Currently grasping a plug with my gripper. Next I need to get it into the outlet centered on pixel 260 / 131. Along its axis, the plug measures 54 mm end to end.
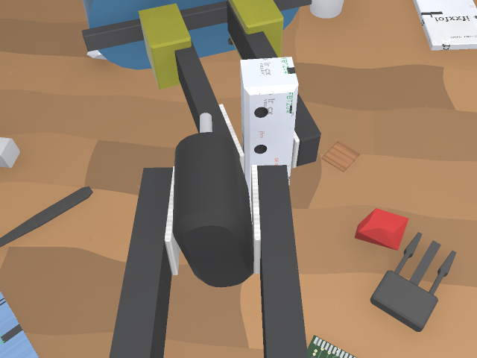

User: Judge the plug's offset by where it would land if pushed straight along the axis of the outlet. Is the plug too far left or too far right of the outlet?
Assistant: left
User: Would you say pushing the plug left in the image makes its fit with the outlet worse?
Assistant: Yes
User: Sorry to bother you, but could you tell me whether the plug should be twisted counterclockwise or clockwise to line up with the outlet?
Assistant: Clockwise
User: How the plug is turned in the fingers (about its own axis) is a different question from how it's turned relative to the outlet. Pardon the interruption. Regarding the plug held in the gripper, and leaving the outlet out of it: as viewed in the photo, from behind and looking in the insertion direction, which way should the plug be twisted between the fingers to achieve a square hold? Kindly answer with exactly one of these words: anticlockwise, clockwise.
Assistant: clockwise
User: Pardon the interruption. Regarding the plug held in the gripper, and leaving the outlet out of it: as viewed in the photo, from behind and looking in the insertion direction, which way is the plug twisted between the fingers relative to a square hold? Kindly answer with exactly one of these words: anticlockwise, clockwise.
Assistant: anticlockwise
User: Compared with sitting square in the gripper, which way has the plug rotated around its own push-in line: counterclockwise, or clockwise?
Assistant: It has rotated counterclockwise, by 11 degrees.
